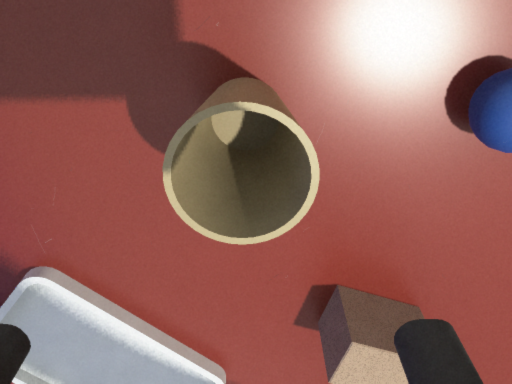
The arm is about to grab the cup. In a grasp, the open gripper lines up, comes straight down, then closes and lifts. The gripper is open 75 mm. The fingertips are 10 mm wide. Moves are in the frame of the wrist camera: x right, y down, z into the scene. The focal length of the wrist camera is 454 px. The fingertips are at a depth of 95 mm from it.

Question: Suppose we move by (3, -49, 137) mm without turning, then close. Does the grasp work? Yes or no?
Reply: Yes

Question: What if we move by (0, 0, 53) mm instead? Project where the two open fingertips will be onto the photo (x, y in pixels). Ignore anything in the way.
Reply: (112, 285) and (343, 282)

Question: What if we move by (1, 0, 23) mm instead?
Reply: (79, 308) and (367, 304)

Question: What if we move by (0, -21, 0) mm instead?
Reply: (33, 234) and (392, 229)
